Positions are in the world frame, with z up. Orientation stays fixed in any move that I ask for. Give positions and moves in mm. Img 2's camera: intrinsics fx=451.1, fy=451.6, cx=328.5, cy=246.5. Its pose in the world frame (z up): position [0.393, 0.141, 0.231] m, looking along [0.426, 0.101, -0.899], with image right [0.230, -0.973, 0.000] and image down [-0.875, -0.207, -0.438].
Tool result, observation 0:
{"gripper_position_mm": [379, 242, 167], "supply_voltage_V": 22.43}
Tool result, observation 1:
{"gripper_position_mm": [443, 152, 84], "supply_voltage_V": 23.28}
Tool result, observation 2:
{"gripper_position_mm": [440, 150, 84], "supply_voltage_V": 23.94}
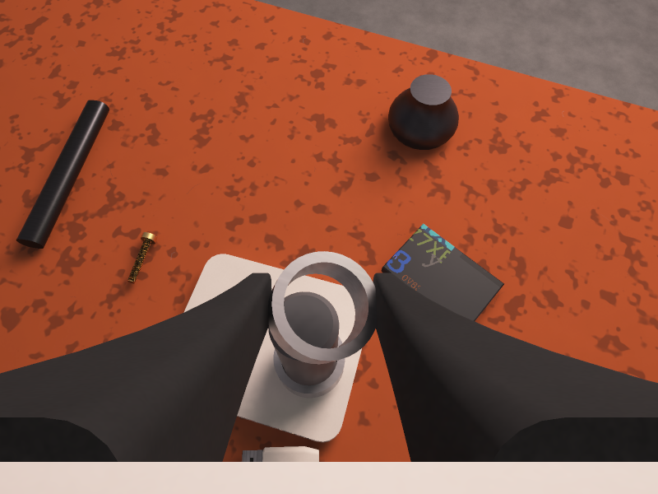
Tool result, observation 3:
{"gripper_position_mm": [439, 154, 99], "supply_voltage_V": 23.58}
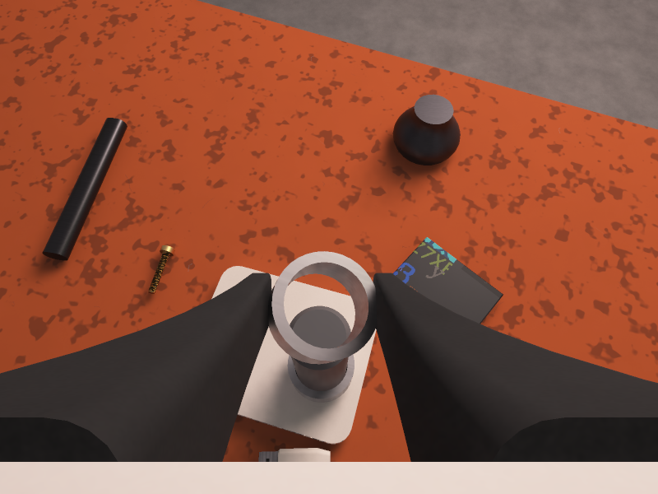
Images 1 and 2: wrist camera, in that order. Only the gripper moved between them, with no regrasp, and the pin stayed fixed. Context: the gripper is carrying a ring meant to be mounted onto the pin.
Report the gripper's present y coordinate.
154
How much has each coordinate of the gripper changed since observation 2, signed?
[-1, 4, 15]
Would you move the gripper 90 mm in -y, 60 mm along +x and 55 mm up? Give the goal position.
[499, 64, 154]
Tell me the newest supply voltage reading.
23.58 V
